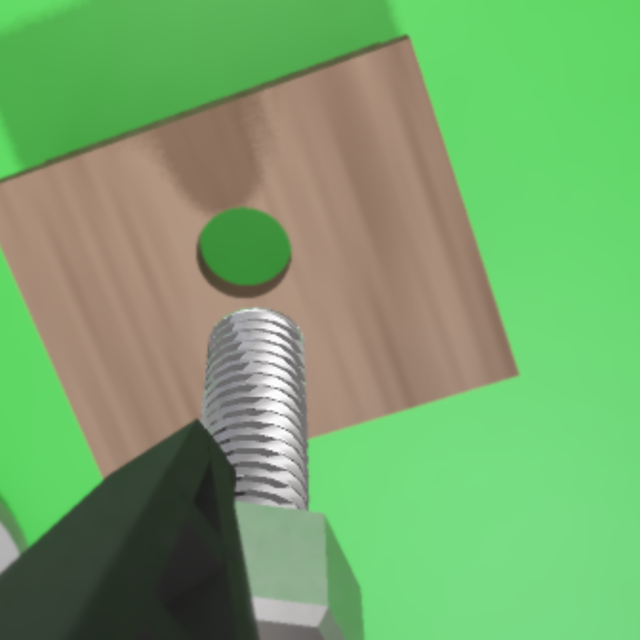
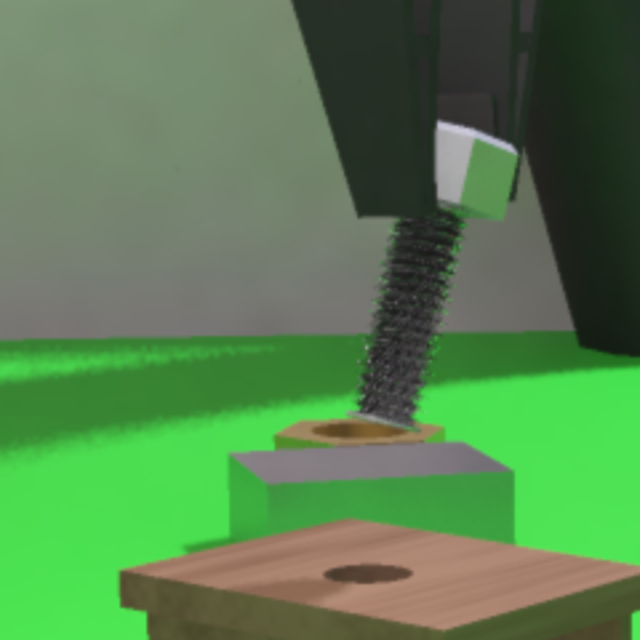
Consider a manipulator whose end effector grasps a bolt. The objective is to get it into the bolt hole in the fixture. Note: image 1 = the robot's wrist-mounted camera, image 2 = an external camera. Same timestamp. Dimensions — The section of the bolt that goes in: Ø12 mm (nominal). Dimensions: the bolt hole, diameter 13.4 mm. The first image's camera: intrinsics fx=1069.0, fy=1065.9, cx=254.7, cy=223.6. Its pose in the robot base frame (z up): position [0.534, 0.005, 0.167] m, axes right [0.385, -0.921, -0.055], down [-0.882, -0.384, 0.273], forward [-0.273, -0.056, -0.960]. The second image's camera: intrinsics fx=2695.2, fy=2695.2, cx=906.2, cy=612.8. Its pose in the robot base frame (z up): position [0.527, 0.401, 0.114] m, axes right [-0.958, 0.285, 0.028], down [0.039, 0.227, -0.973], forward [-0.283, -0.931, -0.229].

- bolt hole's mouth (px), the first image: (243, 253)
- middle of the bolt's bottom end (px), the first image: (256, 343)
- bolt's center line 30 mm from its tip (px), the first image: (249, 536)
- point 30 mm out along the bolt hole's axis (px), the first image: (226, 332)
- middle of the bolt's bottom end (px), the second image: (382, 425)
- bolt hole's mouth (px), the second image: (367, 573)
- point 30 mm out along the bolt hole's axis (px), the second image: (364, 377)
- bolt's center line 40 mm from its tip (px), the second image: (442, 167)
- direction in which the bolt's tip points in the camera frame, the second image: [-0.23, 0.97, 0.02]
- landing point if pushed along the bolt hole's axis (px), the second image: (385, 566)
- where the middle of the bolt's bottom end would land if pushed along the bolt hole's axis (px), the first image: (264, 284)
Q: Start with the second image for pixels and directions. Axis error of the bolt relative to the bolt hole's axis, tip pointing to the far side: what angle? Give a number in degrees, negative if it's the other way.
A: -10
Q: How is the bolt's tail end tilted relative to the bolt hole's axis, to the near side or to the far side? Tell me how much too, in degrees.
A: far side, 10°
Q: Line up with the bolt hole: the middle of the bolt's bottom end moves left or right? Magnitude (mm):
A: left, 2.6 mm
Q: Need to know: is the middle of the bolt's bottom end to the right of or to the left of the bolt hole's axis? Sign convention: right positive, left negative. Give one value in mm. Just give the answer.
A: 2.6
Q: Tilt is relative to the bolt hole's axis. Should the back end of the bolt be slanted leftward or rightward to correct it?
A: It should be slanted leftward.
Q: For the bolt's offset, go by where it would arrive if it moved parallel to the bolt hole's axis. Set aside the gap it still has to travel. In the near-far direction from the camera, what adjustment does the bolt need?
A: Move it nearer the camera.
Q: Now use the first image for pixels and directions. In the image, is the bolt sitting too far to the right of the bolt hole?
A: Yes
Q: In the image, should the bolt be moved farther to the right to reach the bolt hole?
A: No
